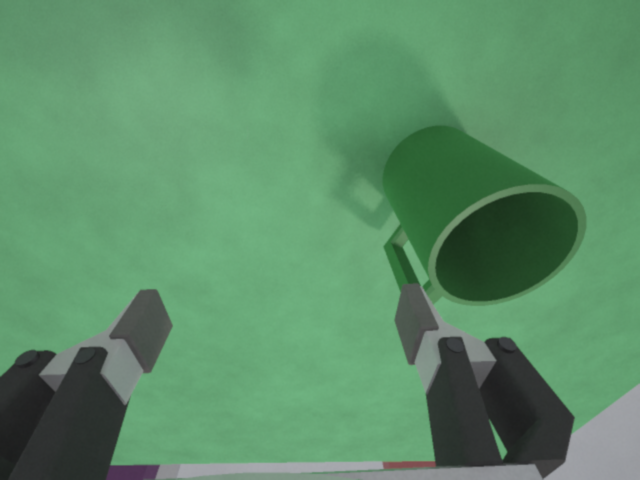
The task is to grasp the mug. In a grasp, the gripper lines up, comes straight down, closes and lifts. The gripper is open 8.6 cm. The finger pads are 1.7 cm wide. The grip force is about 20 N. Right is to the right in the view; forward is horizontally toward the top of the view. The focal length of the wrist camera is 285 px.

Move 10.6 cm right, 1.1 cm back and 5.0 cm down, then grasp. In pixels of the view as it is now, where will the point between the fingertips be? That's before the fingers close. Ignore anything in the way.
(482, 244)

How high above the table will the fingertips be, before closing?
8.6 cm

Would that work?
Yes

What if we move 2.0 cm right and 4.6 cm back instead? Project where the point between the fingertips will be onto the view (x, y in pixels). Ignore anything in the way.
(334, 372)

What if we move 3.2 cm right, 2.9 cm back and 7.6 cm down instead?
(343, 247)
